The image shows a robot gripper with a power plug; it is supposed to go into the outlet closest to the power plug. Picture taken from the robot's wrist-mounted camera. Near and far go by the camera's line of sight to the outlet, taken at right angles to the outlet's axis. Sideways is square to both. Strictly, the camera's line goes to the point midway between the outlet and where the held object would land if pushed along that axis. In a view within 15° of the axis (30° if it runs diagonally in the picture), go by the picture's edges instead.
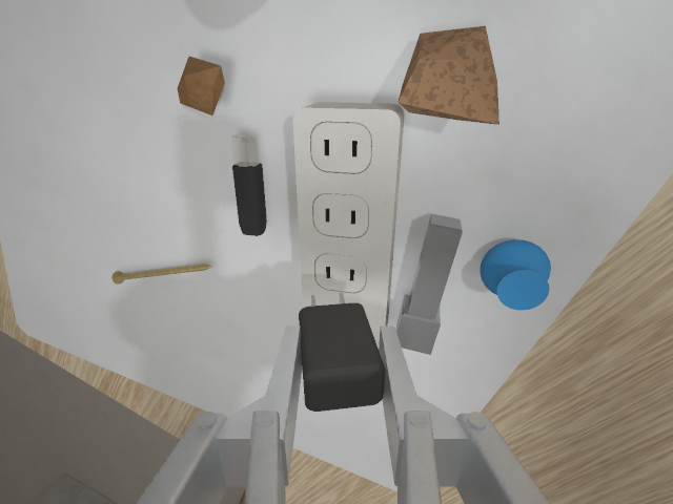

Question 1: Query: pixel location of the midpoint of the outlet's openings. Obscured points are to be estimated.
(340, 273)

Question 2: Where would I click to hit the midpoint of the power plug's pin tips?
(326, 299)

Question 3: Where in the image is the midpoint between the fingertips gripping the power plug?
(340, 347)

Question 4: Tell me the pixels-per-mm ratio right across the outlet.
1.9

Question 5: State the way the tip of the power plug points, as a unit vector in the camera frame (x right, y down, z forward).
[-0.14, -0.44, 0.89]

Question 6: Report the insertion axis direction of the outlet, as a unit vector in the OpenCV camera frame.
[0.22, -0.44, 0.87]

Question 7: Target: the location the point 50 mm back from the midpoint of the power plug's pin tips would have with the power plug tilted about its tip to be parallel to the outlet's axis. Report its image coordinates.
(290, 382)

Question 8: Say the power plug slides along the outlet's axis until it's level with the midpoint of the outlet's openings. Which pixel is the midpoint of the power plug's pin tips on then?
(339, 270)

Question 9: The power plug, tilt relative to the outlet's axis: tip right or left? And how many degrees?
left, 19°

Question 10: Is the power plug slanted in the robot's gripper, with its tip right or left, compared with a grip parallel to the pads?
left

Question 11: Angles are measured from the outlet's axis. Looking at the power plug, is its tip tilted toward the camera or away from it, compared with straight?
away

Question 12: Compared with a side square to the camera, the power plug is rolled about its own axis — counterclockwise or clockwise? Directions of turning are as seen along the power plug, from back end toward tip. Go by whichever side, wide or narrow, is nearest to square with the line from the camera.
clockwise

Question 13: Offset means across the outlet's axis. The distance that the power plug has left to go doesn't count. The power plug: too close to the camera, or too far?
Too close

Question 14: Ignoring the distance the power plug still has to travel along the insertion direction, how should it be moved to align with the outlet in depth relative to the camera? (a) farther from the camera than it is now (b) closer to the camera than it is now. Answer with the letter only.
a

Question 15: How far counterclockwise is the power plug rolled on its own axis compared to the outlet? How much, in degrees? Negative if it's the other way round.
0

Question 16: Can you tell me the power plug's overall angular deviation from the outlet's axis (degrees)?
21°
